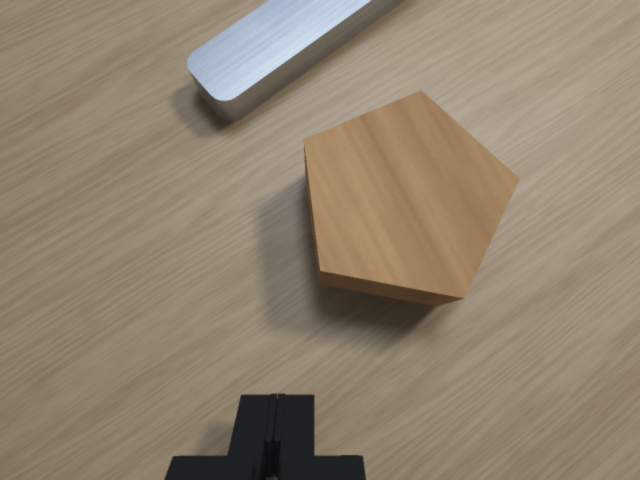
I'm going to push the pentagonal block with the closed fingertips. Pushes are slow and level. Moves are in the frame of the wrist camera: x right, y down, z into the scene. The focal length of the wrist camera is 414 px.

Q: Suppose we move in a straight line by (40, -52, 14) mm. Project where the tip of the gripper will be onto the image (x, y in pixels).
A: (406, 233)

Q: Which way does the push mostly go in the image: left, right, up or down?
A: up

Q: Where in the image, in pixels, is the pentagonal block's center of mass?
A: (397, 206)

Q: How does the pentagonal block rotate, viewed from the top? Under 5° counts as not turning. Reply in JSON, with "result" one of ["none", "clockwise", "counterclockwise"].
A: {"result": "counterclockwise"}

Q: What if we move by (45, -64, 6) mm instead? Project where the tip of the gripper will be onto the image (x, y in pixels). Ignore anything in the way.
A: (427, 195)

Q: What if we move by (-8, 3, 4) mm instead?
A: (254, 416)
